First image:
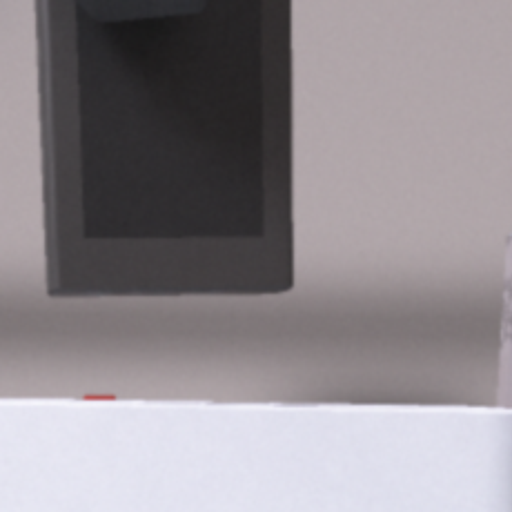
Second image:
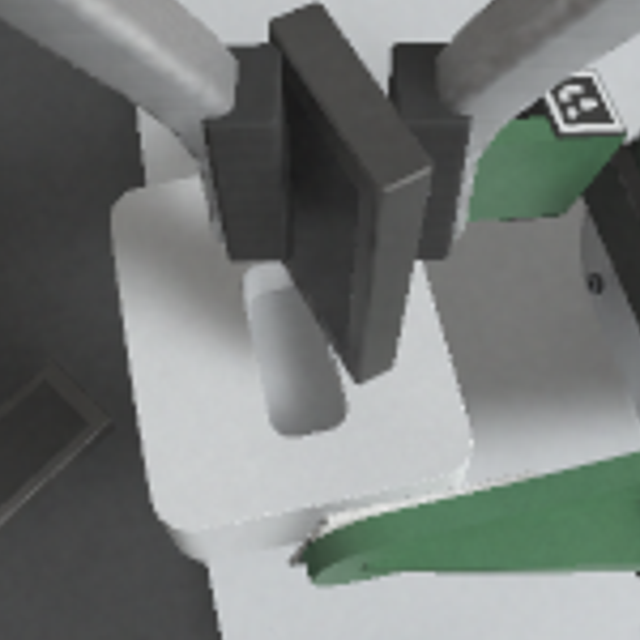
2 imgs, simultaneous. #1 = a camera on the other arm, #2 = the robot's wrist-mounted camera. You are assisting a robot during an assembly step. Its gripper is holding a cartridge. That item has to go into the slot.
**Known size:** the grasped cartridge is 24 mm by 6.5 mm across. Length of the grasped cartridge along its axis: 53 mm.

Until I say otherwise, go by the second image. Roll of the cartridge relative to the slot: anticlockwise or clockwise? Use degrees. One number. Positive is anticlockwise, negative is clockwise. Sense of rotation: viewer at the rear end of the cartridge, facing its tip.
17
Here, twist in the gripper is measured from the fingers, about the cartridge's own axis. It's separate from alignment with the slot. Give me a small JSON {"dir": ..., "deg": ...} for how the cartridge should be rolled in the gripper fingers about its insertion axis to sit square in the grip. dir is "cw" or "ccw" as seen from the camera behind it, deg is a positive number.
{"dir": "cw", "deg": 28}
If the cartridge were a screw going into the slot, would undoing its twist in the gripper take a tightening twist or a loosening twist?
It would take a tightening twist of 28 degrees.
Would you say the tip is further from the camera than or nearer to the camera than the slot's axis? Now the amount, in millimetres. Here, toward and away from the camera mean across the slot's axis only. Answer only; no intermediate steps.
Further, 0.2 mm
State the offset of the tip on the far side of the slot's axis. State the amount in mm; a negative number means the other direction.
0.2
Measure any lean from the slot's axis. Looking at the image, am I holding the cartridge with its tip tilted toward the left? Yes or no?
Yes
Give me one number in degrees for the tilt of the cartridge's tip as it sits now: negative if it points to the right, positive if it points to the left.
+2°
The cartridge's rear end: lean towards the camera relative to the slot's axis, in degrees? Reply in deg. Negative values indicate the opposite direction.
2
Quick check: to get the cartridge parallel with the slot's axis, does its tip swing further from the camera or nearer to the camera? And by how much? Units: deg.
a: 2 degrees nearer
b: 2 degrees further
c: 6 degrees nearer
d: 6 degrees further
a
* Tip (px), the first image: [169, 293]
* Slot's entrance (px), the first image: [180, 403]
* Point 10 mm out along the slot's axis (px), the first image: [182, 307]
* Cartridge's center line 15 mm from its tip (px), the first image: [166, 135]
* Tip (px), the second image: [334, 308]
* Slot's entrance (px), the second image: [292, 344]
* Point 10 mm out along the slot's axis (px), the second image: [289, 316]
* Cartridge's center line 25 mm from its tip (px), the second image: [339, 223]
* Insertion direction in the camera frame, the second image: [-0.06, 0.48, 0.87]
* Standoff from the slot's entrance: 10.9 mm
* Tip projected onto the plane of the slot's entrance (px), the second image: [335, 340]
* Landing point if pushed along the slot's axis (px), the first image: [168, 404]
